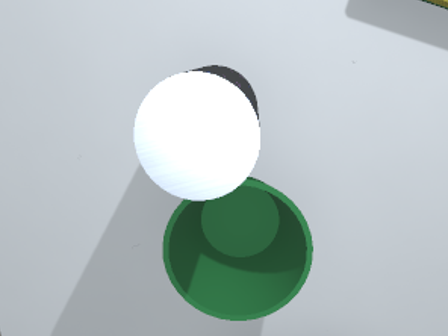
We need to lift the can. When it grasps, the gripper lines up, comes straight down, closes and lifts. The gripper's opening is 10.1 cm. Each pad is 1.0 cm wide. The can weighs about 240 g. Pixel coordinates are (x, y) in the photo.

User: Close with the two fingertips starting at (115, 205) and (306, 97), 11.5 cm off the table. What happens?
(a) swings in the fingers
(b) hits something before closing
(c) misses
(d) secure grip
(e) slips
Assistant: d
